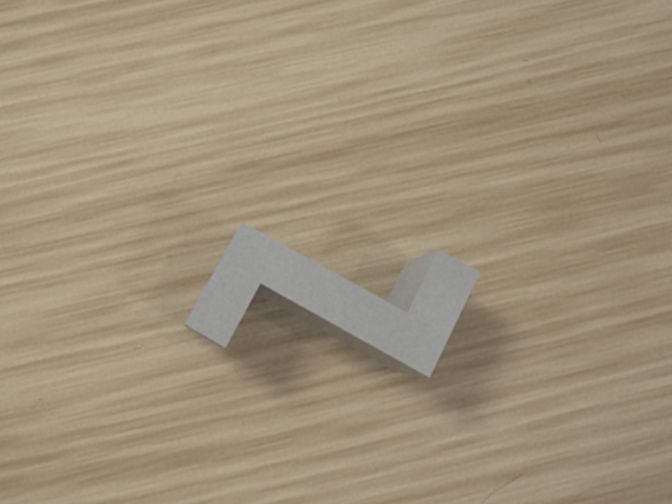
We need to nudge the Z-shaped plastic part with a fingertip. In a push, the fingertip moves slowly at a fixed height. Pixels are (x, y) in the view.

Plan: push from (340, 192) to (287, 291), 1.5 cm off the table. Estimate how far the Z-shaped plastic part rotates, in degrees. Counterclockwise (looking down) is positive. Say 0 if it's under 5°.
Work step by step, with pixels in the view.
In the view, it goes mostly down.
The center of mass is at (323, 300).
The push's line passes left of the center of mass.
Pushing down, left of the center of mass, turns it counterclockwise.
Answer: 19
